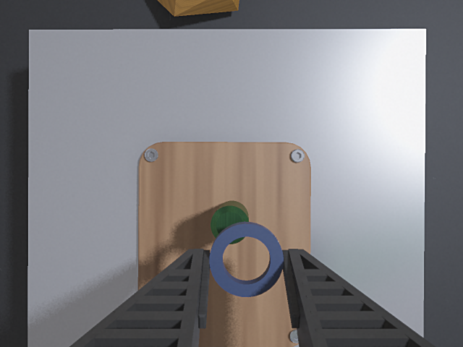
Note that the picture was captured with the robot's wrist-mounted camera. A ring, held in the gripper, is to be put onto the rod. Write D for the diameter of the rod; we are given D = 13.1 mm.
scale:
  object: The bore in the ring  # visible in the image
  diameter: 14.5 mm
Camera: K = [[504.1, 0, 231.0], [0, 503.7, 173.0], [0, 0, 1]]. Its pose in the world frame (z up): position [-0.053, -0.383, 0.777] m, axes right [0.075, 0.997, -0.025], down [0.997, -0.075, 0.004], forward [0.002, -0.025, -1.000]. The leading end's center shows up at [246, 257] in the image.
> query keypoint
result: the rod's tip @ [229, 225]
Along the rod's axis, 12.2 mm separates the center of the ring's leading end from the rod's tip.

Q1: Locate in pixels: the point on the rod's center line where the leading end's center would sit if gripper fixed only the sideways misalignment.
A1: [228, 229]
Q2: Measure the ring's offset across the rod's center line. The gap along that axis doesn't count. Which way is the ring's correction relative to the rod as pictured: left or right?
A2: Left
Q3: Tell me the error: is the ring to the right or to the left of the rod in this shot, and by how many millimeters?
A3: To the right, 5.4 millimeters
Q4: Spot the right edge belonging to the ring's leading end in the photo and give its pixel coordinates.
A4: [282, 257]
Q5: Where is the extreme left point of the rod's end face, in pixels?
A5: [216, 225]
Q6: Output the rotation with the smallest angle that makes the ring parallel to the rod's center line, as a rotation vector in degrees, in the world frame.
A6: [1, -3, 0]
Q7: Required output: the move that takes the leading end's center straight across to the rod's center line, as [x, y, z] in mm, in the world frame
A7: [-8.8, -4.8, 0.0]
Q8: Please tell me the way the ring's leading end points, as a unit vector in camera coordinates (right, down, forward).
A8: [0.01, -0.05, 1.00]
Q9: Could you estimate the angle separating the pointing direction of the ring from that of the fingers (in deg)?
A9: 22°
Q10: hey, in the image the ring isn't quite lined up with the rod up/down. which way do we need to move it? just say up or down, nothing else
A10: up
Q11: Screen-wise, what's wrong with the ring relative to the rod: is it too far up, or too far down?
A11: It's too far down on the screen.
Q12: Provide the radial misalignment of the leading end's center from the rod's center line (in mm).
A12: 10.0 mm
